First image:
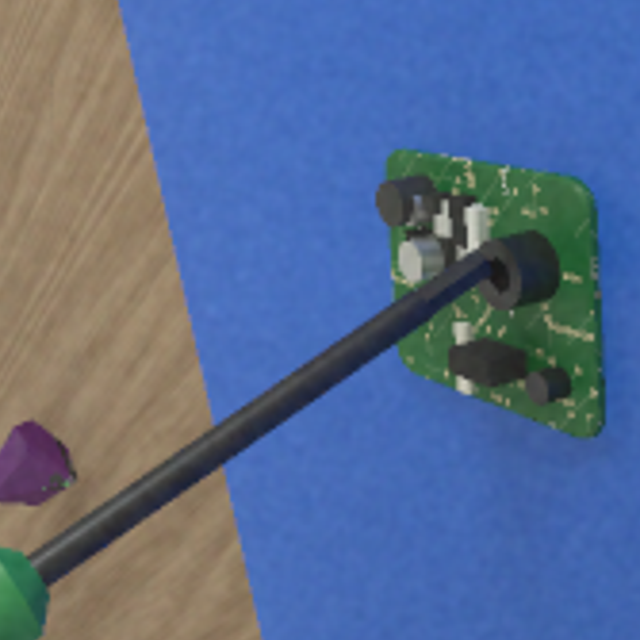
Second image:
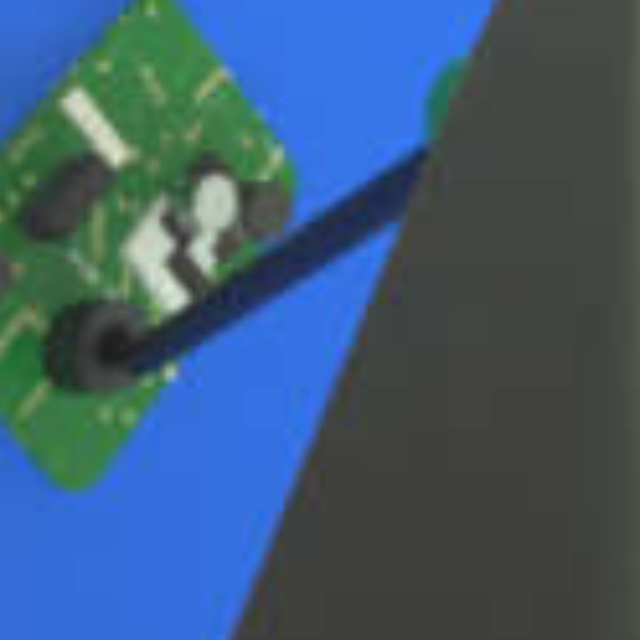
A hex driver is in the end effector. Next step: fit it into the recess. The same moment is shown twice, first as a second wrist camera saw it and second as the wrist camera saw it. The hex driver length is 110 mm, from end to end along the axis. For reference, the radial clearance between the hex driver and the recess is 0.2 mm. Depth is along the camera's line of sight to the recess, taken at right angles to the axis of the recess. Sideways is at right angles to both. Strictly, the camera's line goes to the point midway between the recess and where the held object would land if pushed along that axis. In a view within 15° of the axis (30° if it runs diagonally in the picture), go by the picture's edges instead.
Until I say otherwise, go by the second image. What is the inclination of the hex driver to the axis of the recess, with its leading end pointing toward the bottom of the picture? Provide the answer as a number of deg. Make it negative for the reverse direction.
13
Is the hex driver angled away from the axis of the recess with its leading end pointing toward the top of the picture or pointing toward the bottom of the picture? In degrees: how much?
Down, 13°
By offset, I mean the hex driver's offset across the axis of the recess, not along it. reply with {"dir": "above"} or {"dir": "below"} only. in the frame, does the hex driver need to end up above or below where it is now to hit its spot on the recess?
{"dir": "above"}
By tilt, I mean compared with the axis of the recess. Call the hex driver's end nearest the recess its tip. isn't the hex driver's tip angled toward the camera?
no
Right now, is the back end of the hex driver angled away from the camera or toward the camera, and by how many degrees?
Toward the camera, 16 degrees
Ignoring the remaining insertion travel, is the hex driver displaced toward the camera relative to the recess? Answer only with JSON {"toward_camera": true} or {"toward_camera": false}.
{"toward_camera": false}
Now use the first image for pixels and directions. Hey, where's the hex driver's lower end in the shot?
(482, 262)
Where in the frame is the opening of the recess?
(496, 275)
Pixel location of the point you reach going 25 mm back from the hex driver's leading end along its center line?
(324, 371)
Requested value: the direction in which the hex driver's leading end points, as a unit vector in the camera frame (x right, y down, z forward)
[0.81, -0.51, 0.27]
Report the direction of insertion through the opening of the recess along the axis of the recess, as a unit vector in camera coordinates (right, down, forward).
[0.91, -0.18, 0.38]
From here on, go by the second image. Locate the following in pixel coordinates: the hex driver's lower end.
(139, 359)
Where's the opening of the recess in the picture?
(115, 346)
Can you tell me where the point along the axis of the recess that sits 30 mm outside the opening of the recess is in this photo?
(314, 344)
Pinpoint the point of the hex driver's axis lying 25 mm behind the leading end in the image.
(245, 290)
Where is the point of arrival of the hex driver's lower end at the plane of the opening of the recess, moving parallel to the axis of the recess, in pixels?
(126, 359)
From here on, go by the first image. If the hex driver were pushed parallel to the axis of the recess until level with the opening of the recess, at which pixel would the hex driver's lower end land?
(495, 258)
